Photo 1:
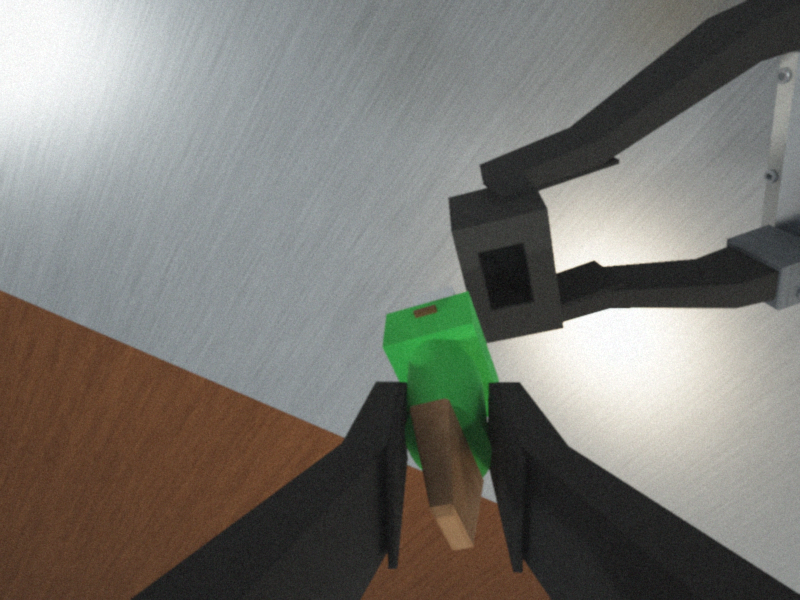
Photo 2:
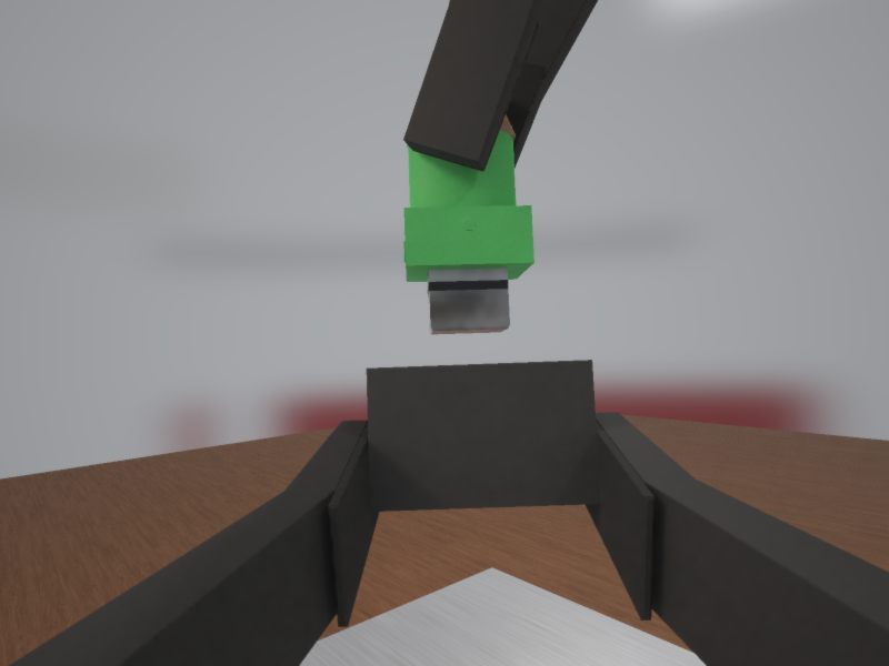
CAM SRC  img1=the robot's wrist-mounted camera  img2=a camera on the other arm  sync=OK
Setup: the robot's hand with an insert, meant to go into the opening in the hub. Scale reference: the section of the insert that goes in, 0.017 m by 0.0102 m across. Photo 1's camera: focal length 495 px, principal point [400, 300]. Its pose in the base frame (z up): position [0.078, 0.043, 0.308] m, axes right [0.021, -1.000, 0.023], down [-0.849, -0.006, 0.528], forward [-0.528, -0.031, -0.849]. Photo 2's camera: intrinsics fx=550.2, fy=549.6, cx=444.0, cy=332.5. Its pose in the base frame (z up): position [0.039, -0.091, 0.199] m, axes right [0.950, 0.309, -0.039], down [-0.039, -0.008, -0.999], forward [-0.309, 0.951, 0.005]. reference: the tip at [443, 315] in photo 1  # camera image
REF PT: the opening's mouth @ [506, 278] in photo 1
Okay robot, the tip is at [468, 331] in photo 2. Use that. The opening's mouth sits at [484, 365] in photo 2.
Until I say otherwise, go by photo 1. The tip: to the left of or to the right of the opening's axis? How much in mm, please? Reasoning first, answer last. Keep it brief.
Tip at [443, 315], opening at [506, 278]
Gap along the axis ≈ 7.8 mm
Pushed straight in, it lands at [442, 299]
Its miss has a component of 66.6 px left
Scale that way ≈ 3.73 px/mm
Offset = 66.6 / 3.73 = 17.9 mm
So: 17.9 mm left

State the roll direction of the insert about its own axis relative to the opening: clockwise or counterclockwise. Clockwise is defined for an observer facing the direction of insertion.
counterclockwise

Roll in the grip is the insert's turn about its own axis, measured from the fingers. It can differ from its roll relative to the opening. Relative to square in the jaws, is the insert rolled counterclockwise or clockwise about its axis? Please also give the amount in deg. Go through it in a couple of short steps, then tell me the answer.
Across its tip, its midline runs from [425, 320] to [460, 310]
Square in the fingers, that would run from [424, 315] to [461, 315]
So it's rolled about 18° counterclockwise
So: 18° counterclockwise

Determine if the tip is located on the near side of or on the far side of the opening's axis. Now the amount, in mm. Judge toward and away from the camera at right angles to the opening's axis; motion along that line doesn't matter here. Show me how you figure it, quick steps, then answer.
Photo 1: tip at [443, 315], opening at [506, 278]
Photo 2: tip at [468, 331], opening at [484, 365]
Let g be the gap along the axis, d the offset away from photo 1's camera, and s the offset to the right in photo 1
s ≈ -17.9 mm
In photo 1 it looks 5.2 mm out along the axis: 0.52 g + 0.84 d + 0.11 s = 5.2
In photo 2 it looks 7.5 mm out along the axis: 1.0 g + 0.02 s = 7.5
Solving: g = 7.9 mm, d = 3.7 mm
So: 3.7 mm to the far side
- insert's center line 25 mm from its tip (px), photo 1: [445, 380]
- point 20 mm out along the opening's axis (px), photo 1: [518, 322]
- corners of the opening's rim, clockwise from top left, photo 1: [478, 253], [522, 243], [532, 301], [491, 310]
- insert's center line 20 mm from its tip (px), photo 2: [464, 243]
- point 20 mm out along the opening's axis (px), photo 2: [479, 260]
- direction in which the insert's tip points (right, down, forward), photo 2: [0.04, 1.00, -0.08]
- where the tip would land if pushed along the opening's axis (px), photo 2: [469, 367]
